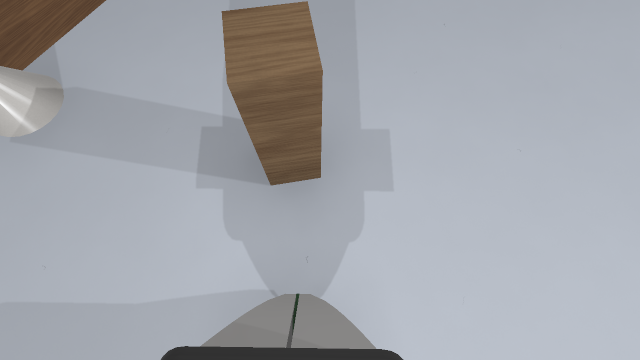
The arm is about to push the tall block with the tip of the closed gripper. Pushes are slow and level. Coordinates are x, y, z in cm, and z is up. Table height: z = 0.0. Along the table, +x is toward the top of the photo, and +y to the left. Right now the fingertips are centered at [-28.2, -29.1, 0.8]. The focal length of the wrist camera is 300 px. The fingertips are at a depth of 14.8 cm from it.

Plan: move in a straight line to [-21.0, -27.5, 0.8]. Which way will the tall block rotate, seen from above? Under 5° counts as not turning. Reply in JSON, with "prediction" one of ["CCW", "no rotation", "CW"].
{"prediction": "CW"}

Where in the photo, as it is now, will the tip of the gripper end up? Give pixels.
[273, 173]

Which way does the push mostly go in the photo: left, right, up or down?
up

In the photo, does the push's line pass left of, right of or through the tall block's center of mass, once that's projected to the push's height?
Left of it

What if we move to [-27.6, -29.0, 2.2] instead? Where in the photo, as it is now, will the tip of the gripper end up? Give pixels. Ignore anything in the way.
[293, 296]

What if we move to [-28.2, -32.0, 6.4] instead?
[376, 315]

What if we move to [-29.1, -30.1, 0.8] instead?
[317, 329]
